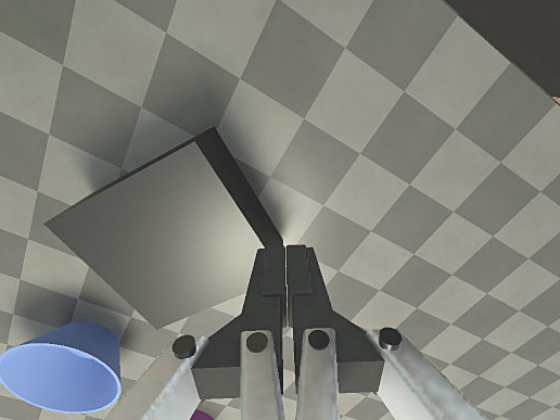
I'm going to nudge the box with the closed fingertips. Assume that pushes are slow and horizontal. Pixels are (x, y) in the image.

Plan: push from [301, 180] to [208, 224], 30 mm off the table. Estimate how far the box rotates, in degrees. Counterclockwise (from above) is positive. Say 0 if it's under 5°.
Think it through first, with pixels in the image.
In the image, it goes mostly left.
The center of mass is at [183, 233].
The push's line passes through the center of mass.
Pushing left, through the center of mass, slides it with almost no turn.
Answer: 0
